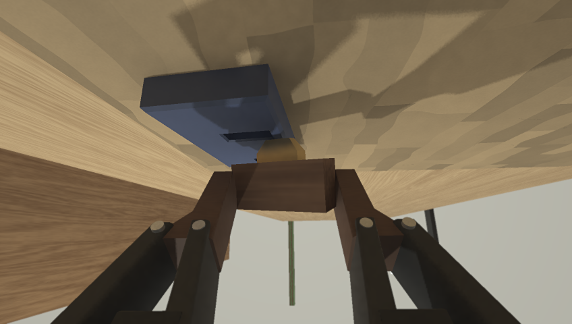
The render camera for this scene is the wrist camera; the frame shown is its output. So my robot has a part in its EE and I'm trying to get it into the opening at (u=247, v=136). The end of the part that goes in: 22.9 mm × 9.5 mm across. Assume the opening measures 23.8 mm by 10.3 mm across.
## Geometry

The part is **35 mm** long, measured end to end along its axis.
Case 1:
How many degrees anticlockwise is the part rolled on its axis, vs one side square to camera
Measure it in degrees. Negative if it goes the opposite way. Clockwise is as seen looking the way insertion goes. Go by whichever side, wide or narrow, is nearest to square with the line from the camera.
29
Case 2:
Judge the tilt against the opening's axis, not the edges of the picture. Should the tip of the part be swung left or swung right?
It should be swung right.
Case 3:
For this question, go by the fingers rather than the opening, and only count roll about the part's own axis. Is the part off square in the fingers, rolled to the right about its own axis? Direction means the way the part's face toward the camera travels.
no
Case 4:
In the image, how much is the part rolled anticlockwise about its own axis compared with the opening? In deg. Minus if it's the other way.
20
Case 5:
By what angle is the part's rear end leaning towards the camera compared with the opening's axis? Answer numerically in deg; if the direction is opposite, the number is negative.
-15
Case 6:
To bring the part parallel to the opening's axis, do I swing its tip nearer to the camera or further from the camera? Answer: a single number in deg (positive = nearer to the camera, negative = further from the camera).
-15
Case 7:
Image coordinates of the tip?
[279, 139]
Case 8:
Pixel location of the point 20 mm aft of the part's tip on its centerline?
[282, 178]
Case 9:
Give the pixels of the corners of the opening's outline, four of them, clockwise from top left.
[221, 134], [268, 131], [273, 138], [229, 141]
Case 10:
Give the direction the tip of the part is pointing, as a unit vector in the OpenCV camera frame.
[-0.06, -1.00, 0.00]
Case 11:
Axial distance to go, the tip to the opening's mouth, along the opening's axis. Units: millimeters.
1.4 mm
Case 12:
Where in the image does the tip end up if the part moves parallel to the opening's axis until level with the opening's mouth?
[279, 136]
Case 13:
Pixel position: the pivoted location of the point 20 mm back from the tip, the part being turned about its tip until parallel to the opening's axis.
[279, 178]
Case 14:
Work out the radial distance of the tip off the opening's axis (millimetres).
16.1
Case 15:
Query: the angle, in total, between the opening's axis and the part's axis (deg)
16
